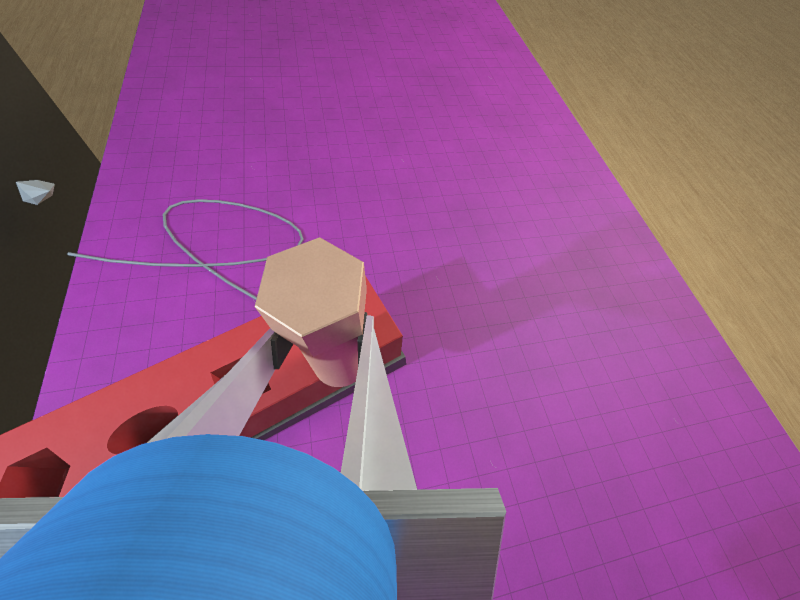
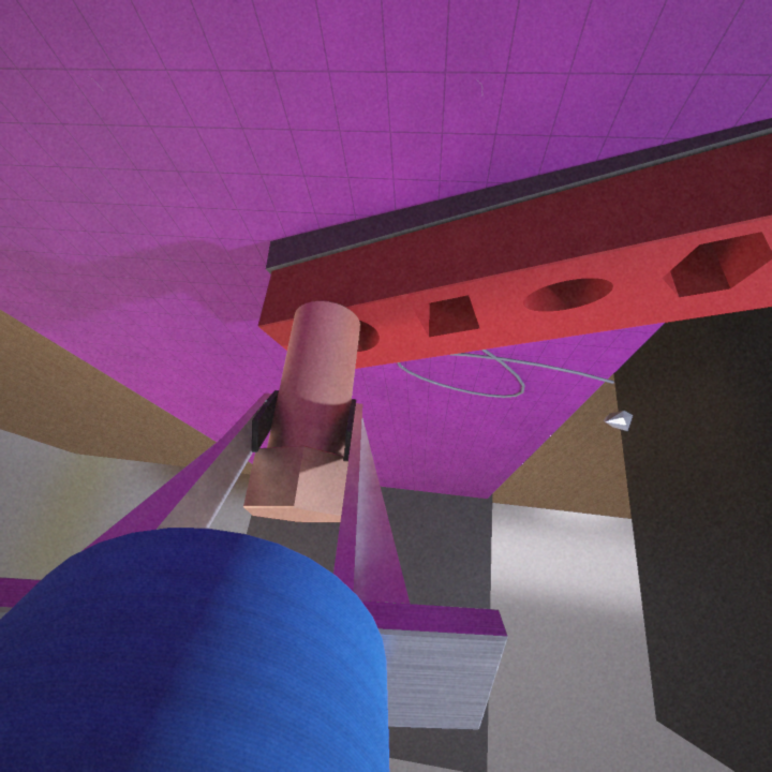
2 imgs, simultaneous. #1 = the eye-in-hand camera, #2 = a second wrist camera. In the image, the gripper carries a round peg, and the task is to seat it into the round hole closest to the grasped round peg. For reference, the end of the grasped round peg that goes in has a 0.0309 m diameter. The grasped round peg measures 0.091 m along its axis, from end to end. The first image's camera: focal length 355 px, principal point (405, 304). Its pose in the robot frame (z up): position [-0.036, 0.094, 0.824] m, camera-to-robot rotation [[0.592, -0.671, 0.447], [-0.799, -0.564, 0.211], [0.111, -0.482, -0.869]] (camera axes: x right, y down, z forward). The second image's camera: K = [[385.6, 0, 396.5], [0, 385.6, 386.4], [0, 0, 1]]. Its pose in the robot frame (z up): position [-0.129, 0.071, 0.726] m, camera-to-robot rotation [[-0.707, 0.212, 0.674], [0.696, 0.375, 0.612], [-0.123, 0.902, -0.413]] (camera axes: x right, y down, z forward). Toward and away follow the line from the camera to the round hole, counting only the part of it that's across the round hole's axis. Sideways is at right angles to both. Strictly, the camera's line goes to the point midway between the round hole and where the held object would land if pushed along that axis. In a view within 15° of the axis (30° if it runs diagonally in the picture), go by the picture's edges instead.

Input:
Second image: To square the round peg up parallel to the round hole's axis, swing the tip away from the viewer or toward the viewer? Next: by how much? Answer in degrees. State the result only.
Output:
0°
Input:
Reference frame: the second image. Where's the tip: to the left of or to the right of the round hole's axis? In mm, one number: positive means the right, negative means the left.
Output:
-11.5
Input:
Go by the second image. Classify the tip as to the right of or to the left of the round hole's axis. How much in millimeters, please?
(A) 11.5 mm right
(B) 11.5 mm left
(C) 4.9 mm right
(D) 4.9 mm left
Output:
B
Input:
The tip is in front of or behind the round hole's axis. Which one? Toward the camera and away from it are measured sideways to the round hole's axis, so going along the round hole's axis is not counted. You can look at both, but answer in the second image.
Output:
In front
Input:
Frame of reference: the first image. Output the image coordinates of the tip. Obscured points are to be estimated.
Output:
(340, 361)
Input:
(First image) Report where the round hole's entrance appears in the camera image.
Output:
(325, 338)
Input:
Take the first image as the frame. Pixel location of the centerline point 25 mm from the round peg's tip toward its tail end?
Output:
(335, 346)
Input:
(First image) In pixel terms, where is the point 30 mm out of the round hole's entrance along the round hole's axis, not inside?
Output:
(316, 317)
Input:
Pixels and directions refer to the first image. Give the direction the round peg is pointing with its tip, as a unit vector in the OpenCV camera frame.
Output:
[-0.05, 0.45, 0.89]
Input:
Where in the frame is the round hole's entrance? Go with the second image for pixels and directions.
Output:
(349, 336)
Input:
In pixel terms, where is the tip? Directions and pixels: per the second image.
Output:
(328, 318)
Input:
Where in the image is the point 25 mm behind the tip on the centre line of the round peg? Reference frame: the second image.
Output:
(320, 364)
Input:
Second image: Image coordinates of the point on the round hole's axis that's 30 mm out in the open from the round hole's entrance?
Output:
(342, 388)
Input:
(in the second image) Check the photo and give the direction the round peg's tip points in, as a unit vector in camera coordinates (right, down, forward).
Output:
[0.05, -0.90, 0.44]
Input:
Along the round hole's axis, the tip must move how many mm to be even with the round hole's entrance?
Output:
1.2 mm
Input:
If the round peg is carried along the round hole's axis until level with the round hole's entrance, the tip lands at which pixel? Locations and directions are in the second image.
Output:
(328, 316)
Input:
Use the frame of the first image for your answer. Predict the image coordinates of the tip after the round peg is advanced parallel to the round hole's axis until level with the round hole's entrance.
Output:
(341, 362)
